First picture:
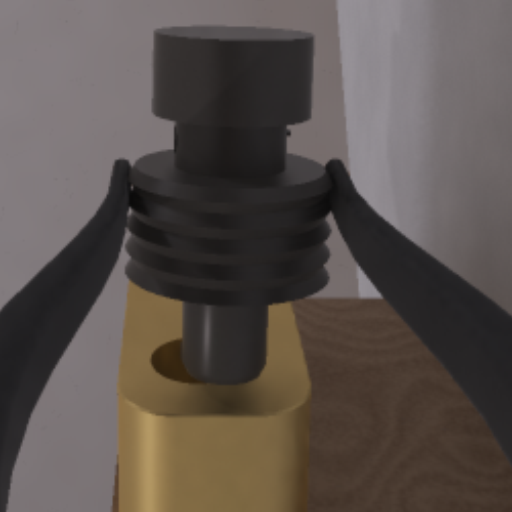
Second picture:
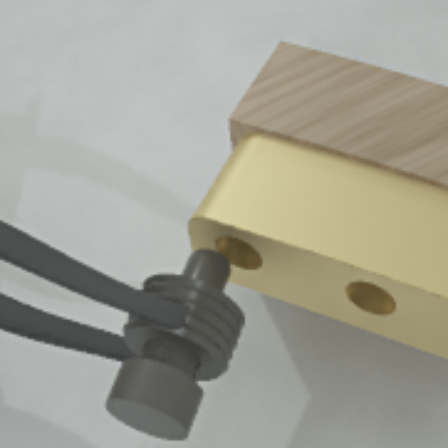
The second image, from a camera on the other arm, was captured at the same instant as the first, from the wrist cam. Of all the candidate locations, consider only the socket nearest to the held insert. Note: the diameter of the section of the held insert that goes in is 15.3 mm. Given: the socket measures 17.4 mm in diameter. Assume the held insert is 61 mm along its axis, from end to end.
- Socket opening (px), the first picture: (196, 359)
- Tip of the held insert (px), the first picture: (223, 369)
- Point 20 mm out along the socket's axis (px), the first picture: (197, 260)
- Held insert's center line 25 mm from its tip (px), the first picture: (227, 233)
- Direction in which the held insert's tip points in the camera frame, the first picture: [-0.02, 0.99, 0.11]
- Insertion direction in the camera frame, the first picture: [0.00, 0.98, 0.22]
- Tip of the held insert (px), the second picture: (211, 260)
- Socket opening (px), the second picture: (238, 253)
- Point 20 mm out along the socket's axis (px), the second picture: (212, 300)
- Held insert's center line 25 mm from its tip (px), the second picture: (186, 322)
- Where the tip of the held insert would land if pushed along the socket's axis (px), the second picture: (215, 253)
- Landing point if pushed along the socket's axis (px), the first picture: (223, 384)

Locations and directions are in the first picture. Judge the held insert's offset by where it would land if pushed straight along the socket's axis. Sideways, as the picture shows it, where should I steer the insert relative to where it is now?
Further left

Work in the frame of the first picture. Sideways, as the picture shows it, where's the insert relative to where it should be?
Too far right

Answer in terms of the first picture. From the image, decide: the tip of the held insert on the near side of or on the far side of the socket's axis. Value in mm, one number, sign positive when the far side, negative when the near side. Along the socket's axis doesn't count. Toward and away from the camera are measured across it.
-8.7

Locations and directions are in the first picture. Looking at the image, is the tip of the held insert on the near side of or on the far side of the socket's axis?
Near side

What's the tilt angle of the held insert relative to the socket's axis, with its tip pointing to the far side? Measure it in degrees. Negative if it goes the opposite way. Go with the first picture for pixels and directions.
-6.1

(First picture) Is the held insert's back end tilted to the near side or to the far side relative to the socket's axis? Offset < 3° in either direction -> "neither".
Far side
